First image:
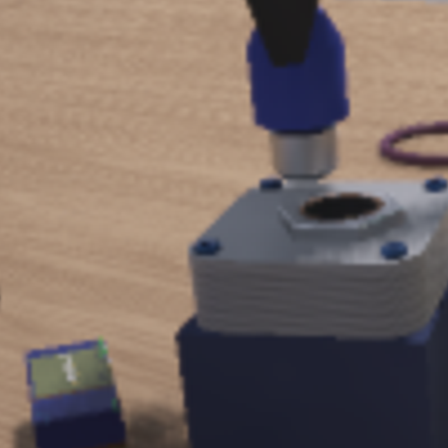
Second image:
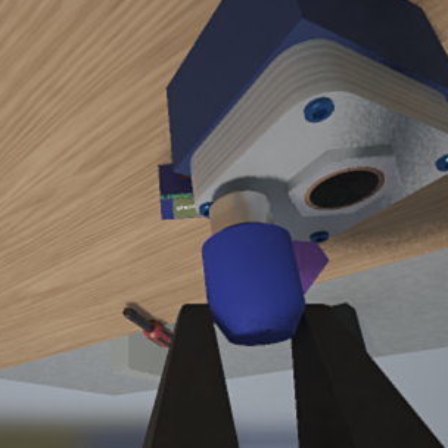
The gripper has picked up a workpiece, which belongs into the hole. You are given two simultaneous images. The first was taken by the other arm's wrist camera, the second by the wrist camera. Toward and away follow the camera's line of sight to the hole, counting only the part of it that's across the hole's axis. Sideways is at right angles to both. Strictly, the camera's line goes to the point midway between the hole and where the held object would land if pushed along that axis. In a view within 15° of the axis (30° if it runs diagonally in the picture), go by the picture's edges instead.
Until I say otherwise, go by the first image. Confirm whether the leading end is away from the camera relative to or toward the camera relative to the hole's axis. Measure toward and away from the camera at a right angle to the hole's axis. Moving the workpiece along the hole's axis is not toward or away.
Away
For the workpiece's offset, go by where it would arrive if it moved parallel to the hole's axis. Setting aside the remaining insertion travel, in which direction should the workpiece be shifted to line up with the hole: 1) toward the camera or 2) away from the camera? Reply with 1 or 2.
1
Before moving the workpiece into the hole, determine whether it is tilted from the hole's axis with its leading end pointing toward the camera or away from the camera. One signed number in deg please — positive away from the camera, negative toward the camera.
0
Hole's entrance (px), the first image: [341, 207]
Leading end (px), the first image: [306, 175]
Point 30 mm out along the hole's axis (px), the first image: [329, 71]
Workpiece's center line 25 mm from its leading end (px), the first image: [297, 71]
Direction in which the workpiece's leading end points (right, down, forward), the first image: [0.08, 0.93, 0.35]
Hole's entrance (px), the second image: [343, 190]
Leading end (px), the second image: [237, 201]
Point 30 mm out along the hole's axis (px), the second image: [375, 295]
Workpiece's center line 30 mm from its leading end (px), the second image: [254, 303]
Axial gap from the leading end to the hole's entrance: 0.2 mm
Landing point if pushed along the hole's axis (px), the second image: [237, 201]
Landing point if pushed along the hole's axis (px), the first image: [306, 175]
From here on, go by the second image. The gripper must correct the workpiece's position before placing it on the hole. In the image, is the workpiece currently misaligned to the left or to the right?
To the left
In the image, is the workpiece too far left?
Yes
